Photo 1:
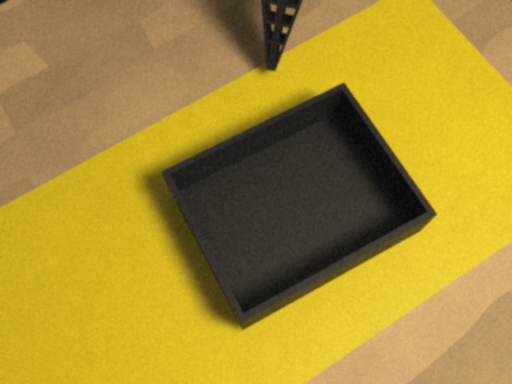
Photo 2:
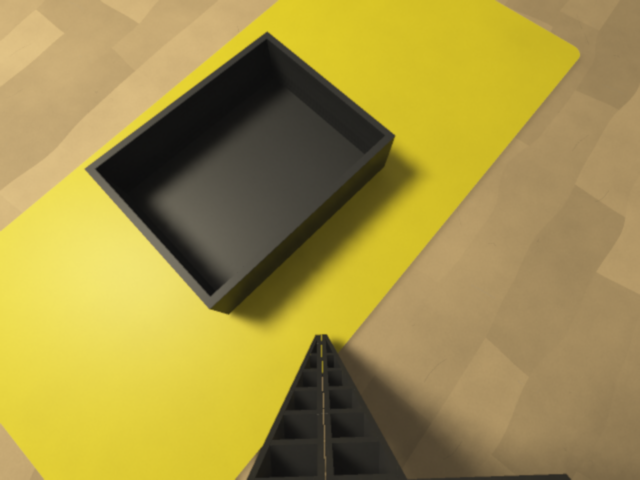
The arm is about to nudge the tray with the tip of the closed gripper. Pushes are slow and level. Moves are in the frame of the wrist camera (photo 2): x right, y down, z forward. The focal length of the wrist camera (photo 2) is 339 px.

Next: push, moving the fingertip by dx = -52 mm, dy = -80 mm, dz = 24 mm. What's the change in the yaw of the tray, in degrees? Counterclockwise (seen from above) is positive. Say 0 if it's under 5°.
-16

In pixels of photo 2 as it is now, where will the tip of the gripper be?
(235, 201)

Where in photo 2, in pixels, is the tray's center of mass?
(250, 172)

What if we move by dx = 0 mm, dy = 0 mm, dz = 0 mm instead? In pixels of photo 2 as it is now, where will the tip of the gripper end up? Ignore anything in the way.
(321, 346)

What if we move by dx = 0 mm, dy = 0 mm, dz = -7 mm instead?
(321, 351)
